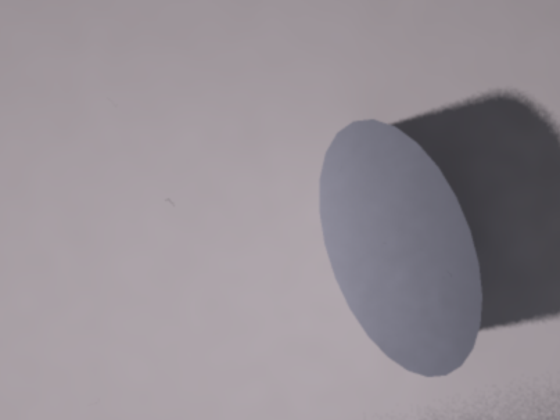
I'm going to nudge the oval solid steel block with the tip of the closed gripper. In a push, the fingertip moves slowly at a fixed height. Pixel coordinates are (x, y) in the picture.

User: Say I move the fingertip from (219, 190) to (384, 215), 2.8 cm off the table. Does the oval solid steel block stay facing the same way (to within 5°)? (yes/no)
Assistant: no
